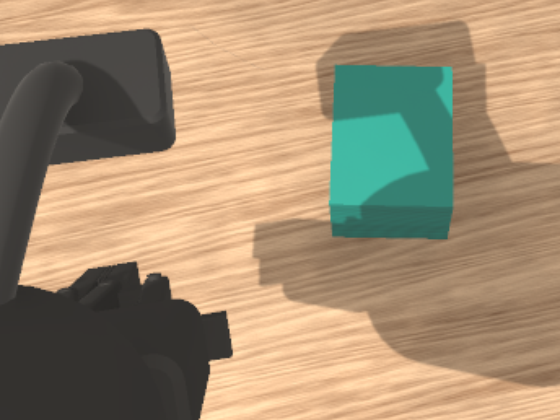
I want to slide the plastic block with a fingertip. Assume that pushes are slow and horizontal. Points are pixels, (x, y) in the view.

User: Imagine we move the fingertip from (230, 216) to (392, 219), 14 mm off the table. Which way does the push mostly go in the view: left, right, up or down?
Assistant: right

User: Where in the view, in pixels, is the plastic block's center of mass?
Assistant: (391, 152)

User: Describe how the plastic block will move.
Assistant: It slides, and turns counterclockwise by about 40° (seen from above).
